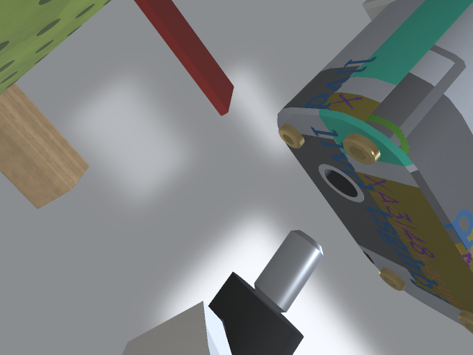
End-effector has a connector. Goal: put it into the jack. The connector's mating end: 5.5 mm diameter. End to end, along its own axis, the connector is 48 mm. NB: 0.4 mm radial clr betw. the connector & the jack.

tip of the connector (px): [309, 238]
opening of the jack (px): [340, 182]
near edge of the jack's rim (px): [345, 177]
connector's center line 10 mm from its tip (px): [270, 296]
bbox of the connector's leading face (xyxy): [298, 229, 321, 247]
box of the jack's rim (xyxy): [324, 168, 357, 197]
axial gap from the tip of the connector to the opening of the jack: 11 mm
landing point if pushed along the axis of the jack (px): [354, 186]
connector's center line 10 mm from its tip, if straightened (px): [265, 290]
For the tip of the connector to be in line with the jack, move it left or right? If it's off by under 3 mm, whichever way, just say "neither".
neither
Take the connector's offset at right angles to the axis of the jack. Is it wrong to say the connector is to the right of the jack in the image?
No
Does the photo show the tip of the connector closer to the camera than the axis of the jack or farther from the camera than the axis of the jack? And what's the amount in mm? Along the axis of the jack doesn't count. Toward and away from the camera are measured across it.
2 mm closer
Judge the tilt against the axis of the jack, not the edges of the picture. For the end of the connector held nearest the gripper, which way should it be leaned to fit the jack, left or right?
left
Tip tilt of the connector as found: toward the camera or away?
As found, the tip is tilted 5.6° toward the camera.
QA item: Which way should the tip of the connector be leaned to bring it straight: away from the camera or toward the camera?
The tip should be leaned 5.6° away from the camera.
